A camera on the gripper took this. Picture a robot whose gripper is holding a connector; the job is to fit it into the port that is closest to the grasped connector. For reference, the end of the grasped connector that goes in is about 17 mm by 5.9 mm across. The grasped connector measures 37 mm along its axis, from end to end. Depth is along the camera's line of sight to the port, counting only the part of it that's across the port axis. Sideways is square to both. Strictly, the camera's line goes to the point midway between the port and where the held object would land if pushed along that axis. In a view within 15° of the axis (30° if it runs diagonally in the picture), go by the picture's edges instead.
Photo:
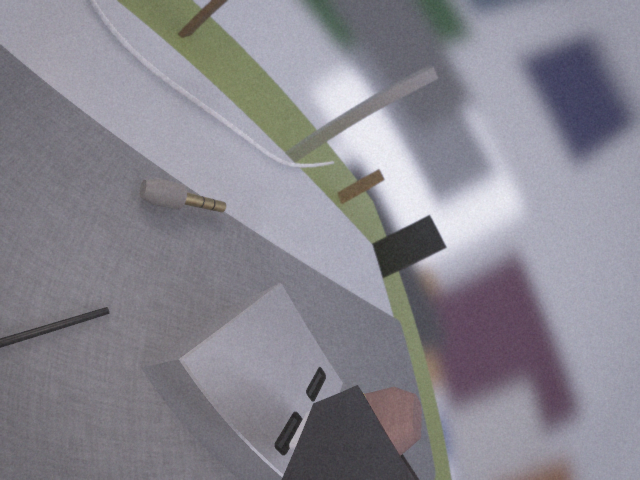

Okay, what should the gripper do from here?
It's lined up and straight, so guide it straight in.
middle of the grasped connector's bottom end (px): (302, 432)
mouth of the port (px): (289, 432)
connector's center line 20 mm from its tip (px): (358, 427)
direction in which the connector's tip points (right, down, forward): [-0.82, 0.44, 0.37]
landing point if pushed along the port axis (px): (289, 432)
